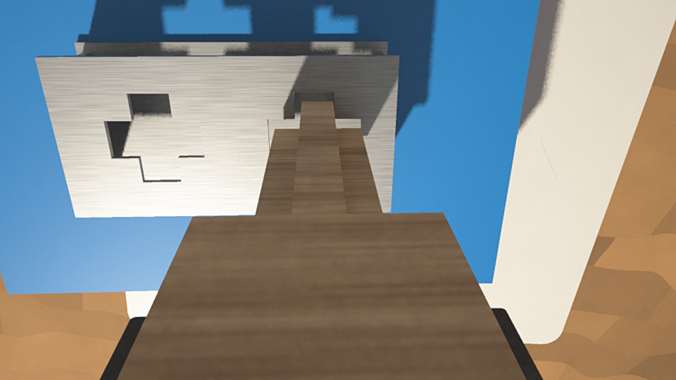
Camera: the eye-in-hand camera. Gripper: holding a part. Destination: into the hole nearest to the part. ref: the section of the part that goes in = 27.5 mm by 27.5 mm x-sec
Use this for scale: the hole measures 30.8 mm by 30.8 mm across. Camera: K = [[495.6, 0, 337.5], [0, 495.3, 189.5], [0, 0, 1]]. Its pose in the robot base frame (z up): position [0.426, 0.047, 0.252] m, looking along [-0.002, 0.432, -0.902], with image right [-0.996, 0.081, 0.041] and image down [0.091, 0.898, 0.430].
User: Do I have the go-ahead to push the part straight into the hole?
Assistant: Yes. It's lined up and straight, so slide it straight in.

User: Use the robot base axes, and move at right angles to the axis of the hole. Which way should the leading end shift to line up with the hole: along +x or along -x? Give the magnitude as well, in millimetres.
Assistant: +x, 1.0 mm

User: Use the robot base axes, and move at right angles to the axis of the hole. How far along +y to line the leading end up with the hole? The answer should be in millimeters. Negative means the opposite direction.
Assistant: -0.1

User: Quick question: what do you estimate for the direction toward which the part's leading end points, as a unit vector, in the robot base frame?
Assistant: [0.00, 0.00, -1.00]

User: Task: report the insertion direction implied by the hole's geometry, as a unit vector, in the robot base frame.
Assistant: [0.00, 0.00, -1.00]

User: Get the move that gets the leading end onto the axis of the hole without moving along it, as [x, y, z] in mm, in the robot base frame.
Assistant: [1.0, -0.1, 0.0]

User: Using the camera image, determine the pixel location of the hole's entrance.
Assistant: (314, 138)

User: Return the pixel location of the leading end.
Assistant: (318, 141)

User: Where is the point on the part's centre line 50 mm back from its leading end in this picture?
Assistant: (319, 214)

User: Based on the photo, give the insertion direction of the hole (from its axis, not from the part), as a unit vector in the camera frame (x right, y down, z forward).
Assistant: [-0.04, -0.43, 0.90]

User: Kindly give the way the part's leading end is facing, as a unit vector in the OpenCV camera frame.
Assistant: [-0.04, -0.43, 0.90]

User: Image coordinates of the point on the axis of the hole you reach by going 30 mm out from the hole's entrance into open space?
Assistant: (314, 174)

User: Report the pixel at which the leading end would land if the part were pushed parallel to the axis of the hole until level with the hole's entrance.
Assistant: (317, 137)

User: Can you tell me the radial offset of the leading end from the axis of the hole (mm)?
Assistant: 1.0 mm

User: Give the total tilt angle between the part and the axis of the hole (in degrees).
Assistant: 0.1°
